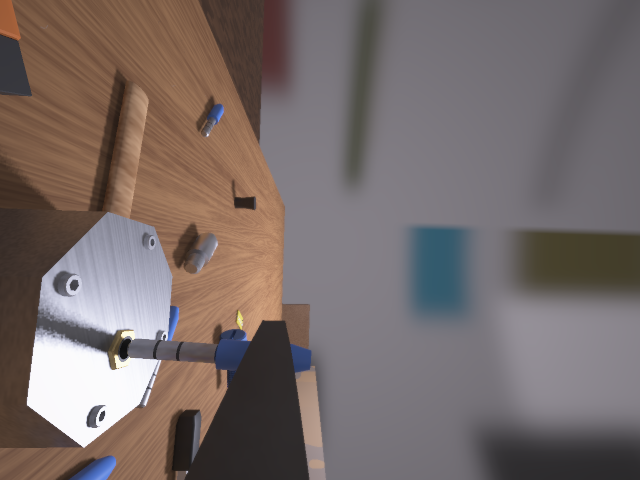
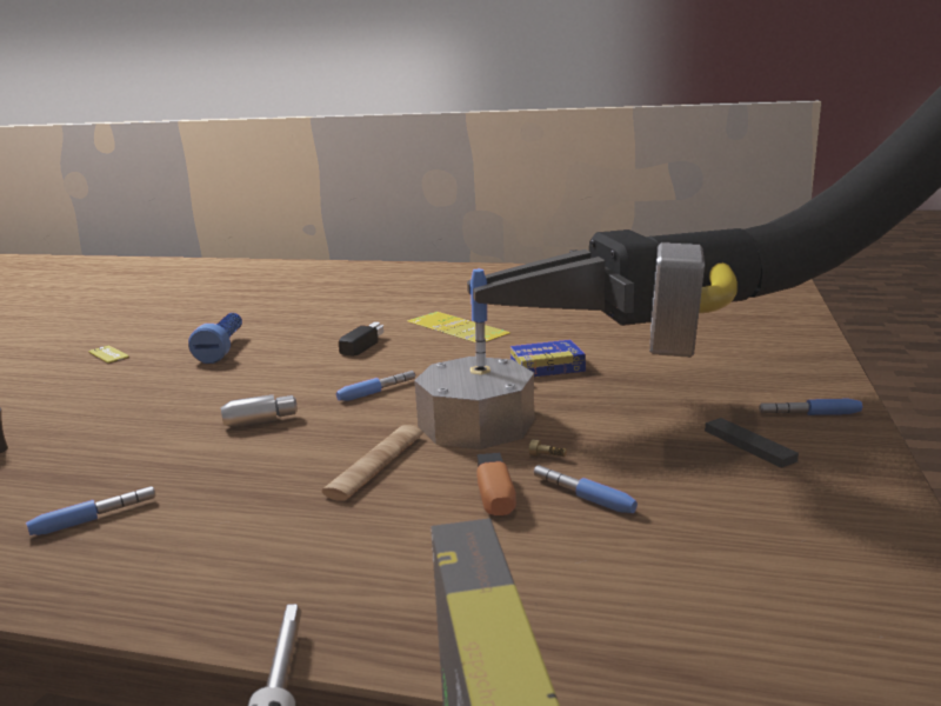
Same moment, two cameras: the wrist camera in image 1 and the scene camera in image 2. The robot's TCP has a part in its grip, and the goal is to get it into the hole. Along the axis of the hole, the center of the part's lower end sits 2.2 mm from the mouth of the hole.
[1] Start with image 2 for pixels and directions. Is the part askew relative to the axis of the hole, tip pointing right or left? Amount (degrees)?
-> 0.5 degrees left
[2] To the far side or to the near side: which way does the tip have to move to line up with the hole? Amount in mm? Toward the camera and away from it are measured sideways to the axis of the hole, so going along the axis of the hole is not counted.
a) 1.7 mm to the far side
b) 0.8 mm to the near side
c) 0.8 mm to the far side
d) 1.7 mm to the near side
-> c
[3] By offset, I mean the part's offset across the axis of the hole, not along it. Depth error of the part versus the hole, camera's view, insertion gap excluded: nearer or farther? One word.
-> nearer
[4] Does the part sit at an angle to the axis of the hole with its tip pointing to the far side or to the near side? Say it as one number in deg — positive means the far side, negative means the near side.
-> -3.4
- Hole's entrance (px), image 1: (125, 348)
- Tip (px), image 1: (130, 347)
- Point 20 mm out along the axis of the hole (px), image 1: (185, 349)
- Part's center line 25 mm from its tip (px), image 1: (205, 352)
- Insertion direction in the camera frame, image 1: [-1.00, -0.03, -0.05]
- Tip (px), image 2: (481, 365)
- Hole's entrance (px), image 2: (480, 368)
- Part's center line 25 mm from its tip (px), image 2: (480, 327)
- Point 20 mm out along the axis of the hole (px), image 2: (479, 339)
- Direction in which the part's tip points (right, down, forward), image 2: [0.03, 0.96, 0.28]
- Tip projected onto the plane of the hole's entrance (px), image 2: (481, 369)
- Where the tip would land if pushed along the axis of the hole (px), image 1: (124, 347)
